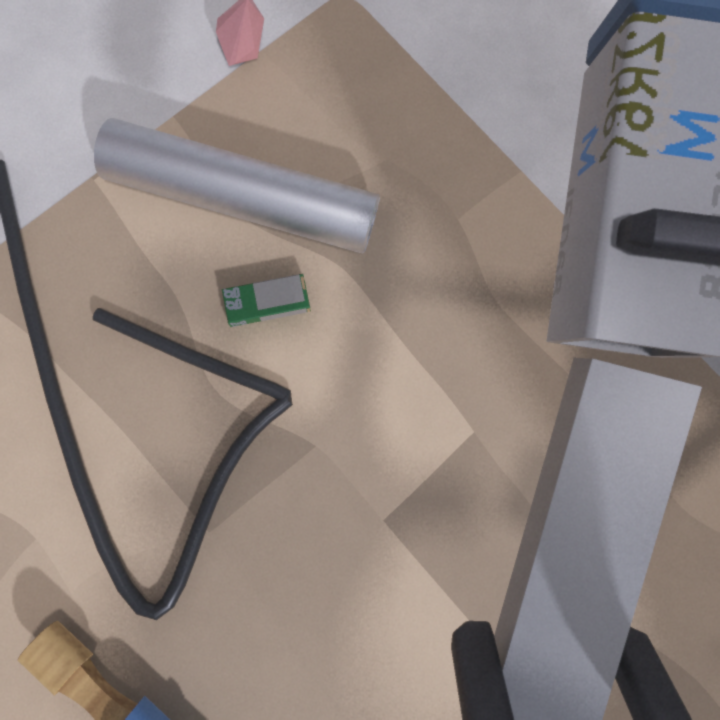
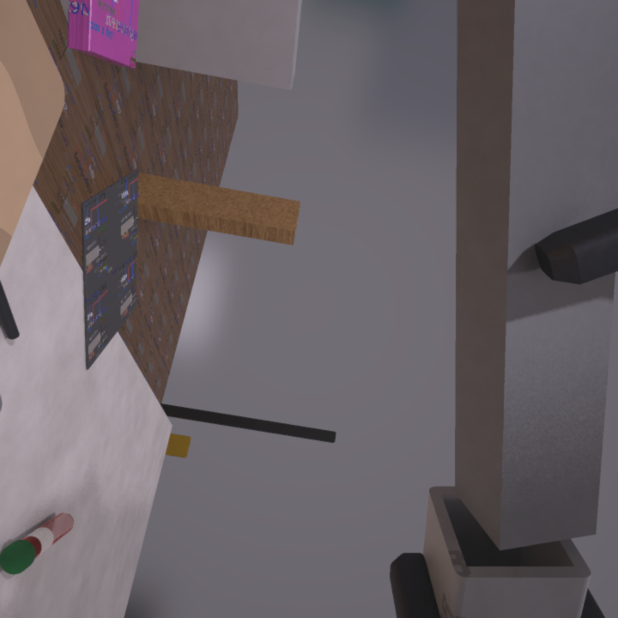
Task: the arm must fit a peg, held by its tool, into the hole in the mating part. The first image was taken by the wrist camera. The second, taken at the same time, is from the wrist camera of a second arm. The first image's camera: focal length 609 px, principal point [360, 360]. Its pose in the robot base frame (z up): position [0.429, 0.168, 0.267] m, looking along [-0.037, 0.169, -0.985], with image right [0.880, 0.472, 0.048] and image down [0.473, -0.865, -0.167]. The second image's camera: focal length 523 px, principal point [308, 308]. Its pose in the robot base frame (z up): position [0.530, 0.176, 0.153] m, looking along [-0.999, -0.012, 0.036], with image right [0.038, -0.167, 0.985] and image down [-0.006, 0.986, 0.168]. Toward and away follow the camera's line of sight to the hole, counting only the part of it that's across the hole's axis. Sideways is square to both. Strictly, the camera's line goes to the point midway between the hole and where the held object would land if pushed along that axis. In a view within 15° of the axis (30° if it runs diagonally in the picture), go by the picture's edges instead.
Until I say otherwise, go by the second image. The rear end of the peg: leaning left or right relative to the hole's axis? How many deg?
6.0 degrees left

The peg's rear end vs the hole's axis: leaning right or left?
left

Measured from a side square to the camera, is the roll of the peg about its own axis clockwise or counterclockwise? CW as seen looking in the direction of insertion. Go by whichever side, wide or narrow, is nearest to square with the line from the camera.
counterclockwise

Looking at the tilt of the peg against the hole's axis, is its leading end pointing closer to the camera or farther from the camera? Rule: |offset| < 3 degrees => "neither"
closer

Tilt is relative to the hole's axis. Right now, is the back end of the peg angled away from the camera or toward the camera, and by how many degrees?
Away from the camera, 4.7 degrees

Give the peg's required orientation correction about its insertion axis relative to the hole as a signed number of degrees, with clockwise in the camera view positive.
9.3°

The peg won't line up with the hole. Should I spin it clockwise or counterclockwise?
Spin it 9.3° clockwise.

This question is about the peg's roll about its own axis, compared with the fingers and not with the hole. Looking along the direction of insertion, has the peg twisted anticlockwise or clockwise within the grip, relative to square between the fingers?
anticlockwise

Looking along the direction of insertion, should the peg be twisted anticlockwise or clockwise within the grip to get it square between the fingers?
clockwise
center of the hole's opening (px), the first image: [625, 348]
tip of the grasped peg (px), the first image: [631, 370]
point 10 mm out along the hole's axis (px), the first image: [615, 420]
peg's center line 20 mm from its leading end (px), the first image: [590, 512]
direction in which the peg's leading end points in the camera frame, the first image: [0.26, -0.96, -0.06]
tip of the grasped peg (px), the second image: [520, 511]
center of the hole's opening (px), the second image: [501, 526]
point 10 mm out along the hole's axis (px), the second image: [511, 467]
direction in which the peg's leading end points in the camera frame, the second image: [0.06, 0.97, 0.23]
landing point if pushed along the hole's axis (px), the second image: [517, 528]
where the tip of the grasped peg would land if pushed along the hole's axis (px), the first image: [634, 348]
